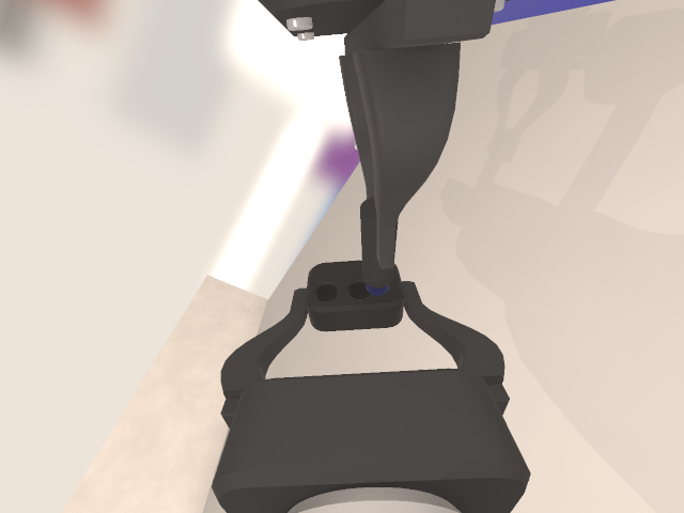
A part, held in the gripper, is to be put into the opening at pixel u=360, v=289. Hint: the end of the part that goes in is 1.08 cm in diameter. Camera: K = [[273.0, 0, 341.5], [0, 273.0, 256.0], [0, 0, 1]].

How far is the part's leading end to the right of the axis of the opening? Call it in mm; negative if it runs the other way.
+8.1

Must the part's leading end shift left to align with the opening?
yes

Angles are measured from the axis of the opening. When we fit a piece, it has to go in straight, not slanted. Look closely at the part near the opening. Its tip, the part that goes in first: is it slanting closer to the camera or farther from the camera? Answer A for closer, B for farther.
B

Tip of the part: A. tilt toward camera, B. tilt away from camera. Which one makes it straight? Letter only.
A
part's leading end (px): (377, 286)
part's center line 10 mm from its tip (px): (377, 273)
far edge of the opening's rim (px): (360, 280)
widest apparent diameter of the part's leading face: 22 px
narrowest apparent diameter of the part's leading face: 18 px
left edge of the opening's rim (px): (348, 289)

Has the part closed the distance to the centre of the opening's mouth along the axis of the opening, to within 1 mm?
yes
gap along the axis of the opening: 1.0 mm
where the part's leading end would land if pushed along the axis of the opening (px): (377, 288)
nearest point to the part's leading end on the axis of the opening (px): (360, 287)
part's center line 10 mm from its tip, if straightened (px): (377, 270)
